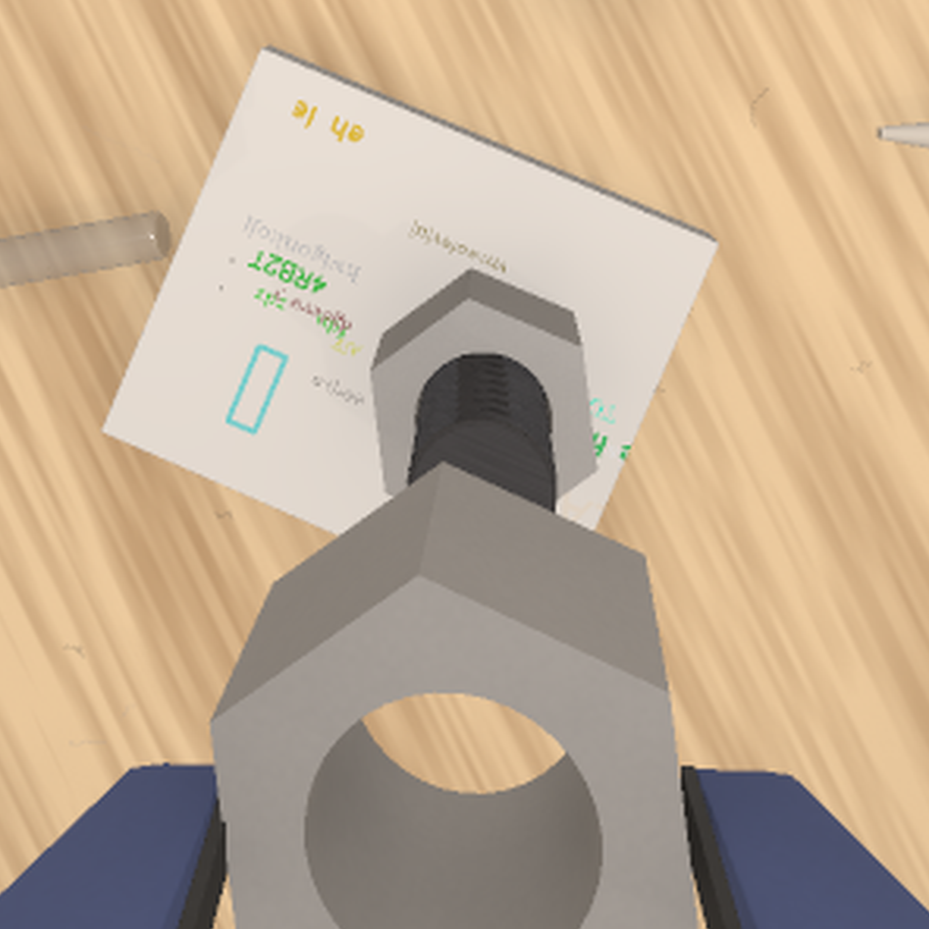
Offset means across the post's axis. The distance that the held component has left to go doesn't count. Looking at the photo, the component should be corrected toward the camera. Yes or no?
No
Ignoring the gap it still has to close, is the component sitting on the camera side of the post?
Yes
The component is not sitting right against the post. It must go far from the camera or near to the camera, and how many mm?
Far from the camera, by 6.1 mm.
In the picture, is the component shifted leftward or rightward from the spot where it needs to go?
It's shifted leftward.
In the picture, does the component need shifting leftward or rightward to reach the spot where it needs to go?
It needs shifting rightward.
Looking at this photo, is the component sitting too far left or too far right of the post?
It's sitting too far left.
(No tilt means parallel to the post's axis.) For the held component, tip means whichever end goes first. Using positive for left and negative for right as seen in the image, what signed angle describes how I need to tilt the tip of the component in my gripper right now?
3°
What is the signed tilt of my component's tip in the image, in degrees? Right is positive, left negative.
3°
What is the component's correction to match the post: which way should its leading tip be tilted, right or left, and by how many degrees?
Left, 3 degrees
